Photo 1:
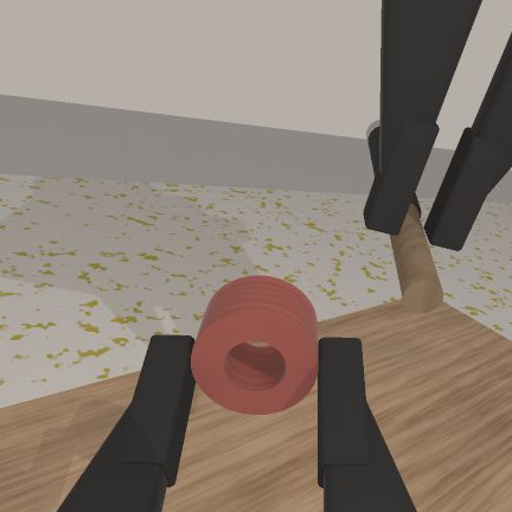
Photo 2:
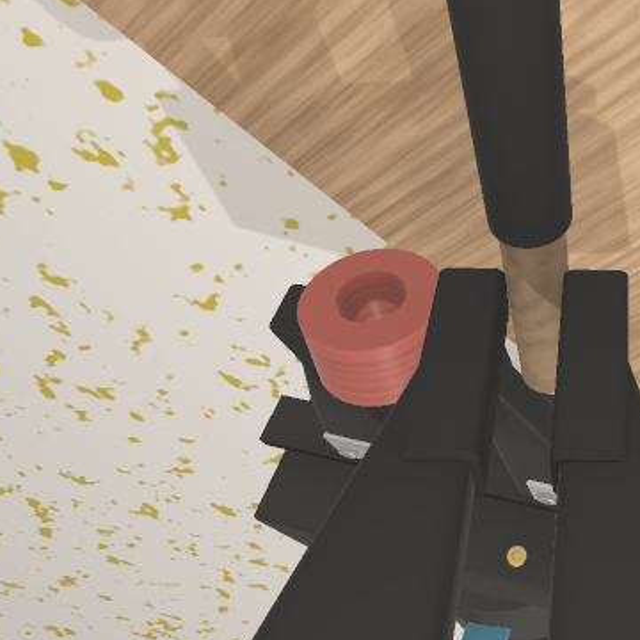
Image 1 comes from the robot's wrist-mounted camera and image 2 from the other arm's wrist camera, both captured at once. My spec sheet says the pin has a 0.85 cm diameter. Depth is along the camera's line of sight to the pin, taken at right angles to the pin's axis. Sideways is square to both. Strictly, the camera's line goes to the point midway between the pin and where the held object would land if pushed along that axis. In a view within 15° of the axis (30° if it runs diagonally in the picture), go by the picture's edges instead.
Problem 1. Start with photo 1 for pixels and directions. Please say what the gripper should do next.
Swing the grasped spacer's tail end 7 degrees away from the camera, pivoting on its leading end. Shift the grasped spacer 34 mm right and 4 mm towards the camera. Then guide it straight on.
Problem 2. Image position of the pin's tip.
(423, 297)
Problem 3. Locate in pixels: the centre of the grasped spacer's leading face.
(261, 324)
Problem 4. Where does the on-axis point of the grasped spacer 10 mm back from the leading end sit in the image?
(257, 352)
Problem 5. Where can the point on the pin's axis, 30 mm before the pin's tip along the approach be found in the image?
(451, 408)
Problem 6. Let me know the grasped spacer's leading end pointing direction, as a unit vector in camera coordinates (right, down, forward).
[-0.02, -0.49, 0.87]
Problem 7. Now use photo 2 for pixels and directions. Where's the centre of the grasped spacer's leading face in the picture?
(371, 296)
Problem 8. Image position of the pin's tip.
(548, 368)
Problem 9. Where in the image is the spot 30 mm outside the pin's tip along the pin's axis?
(558, 450)
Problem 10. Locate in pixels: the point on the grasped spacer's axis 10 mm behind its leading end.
(381, 334)
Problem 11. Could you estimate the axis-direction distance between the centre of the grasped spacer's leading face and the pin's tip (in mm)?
2
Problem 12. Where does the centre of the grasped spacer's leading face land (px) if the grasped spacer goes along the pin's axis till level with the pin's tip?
(369, 290)
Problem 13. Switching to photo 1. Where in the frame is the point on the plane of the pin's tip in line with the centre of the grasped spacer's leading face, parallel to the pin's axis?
(262, 319)
